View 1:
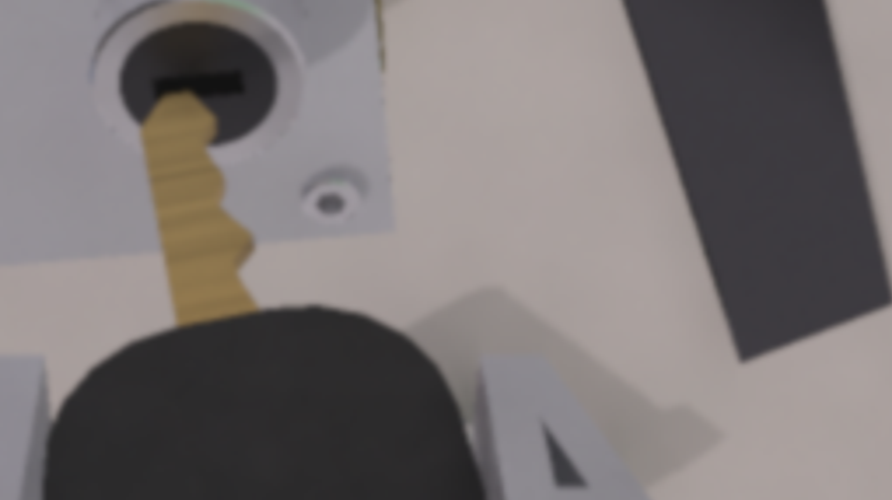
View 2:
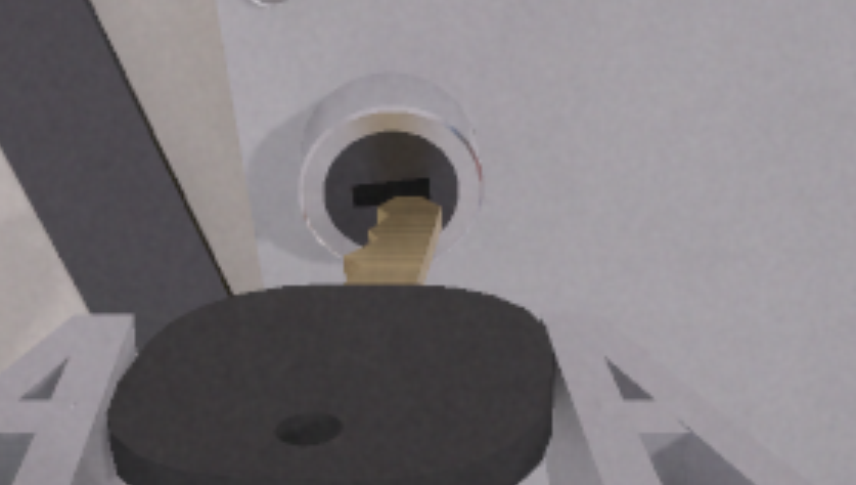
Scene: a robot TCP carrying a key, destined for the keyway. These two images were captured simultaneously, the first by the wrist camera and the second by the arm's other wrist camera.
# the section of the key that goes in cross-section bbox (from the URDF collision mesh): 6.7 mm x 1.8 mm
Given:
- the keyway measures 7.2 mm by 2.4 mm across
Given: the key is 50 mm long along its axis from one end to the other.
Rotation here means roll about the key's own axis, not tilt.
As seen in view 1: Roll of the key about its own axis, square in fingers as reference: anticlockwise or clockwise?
Anticlockwise

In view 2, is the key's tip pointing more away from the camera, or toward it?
Away

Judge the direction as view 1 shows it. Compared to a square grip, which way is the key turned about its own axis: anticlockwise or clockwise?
Anticlockwise
